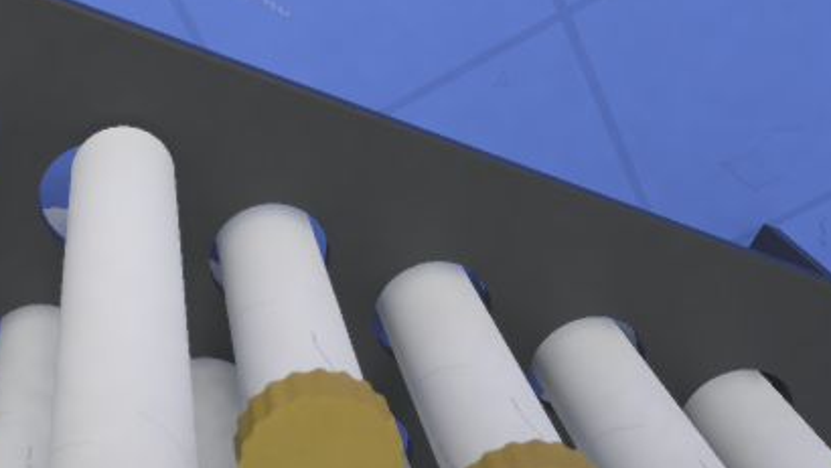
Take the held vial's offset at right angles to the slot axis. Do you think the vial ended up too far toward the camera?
Yes

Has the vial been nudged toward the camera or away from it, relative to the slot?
Toward it

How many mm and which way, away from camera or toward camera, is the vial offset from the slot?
4.5 mm toward the camera.

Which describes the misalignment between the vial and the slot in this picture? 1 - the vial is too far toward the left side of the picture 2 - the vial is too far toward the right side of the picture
2

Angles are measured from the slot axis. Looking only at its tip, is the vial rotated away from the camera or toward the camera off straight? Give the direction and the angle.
Toward the camera, 5°

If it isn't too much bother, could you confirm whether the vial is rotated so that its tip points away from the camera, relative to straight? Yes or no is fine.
No

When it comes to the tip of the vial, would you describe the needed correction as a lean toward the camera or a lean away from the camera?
Away
